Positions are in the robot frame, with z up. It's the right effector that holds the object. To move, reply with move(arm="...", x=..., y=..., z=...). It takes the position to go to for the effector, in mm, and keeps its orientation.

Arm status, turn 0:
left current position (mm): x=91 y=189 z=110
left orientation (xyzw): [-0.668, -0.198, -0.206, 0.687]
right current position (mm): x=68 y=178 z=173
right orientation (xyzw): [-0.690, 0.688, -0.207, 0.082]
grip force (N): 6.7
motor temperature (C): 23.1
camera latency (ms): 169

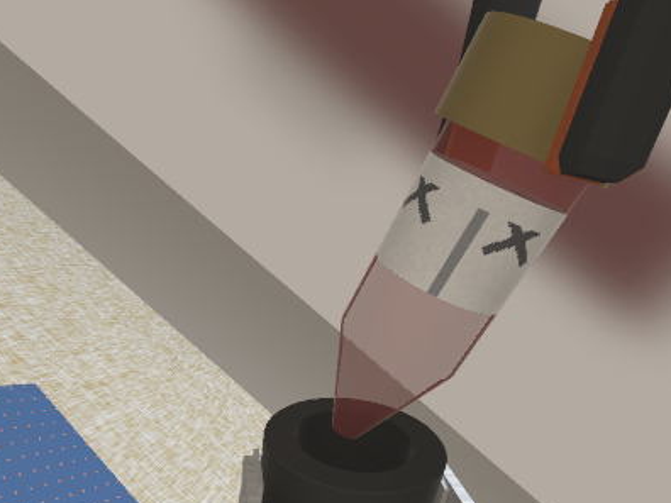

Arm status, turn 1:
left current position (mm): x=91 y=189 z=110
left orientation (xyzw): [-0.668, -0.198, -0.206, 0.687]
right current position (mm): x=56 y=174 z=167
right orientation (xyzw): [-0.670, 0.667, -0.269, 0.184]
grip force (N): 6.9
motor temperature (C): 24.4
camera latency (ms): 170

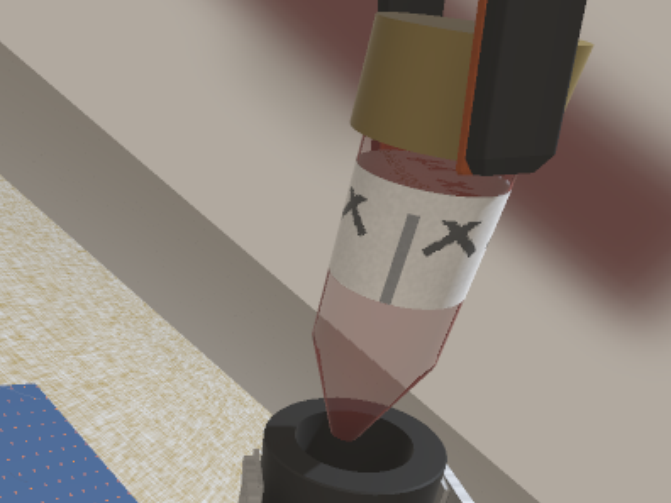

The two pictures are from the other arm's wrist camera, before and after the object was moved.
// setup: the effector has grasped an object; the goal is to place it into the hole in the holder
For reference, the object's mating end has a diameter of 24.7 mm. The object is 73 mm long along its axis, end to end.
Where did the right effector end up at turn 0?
x=68 y=178 z=173
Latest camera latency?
170 ms
